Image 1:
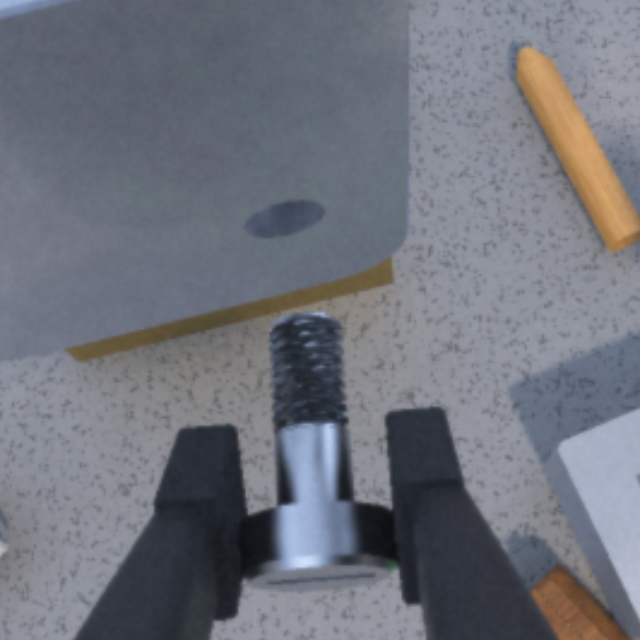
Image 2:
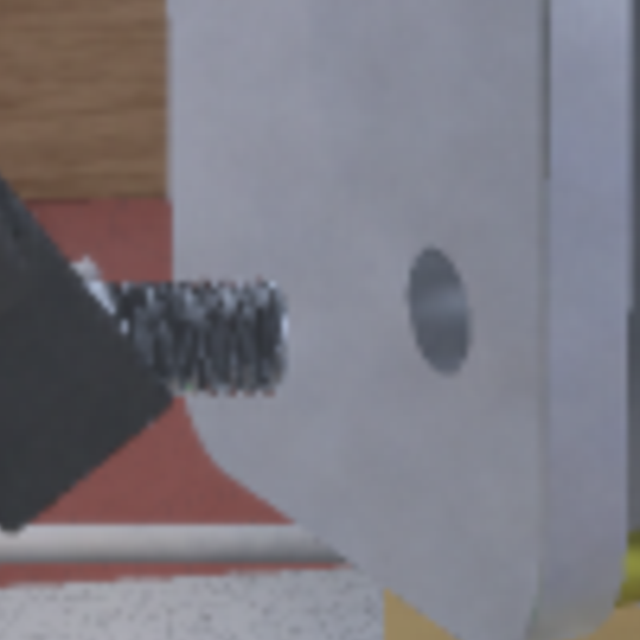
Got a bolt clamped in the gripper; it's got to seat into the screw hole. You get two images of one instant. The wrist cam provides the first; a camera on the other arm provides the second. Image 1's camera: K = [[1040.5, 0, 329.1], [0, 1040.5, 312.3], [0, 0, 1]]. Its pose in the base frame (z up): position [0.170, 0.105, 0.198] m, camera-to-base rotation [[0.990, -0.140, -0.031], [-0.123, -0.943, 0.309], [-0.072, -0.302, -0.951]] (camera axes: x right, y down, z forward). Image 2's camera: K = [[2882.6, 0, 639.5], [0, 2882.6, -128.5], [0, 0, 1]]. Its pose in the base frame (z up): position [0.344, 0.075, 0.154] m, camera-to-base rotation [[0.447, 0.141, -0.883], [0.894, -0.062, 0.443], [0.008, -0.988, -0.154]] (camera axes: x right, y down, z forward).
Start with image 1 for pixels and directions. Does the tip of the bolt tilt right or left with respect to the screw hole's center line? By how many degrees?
right, 9°
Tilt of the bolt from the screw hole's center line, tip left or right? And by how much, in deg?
right, 9°
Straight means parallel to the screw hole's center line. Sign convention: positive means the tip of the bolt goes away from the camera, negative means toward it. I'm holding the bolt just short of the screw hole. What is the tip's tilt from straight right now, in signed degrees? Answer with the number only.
6
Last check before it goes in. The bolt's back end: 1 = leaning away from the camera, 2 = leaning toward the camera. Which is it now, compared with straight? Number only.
2
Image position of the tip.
(305, 326)
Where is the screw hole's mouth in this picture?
(285, 219)
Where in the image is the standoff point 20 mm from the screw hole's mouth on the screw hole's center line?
(327, 392)
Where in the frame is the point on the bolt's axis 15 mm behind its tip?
(313, 463)
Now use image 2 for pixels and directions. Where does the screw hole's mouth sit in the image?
(438, 311)
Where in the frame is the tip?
(273, 337)
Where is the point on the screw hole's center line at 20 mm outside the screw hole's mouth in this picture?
(174, 359)
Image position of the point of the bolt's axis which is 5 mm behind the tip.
(201, 338)
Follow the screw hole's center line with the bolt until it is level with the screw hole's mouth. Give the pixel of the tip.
(433, 308)
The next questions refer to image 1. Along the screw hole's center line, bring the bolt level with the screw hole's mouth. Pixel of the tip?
(279, 220)
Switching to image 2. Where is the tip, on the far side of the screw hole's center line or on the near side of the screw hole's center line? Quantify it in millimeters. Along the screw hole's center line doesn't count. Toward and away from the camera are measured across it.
far side, 1 mm
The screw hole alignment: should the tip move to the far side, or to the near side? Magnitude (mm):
near side, 1 mm
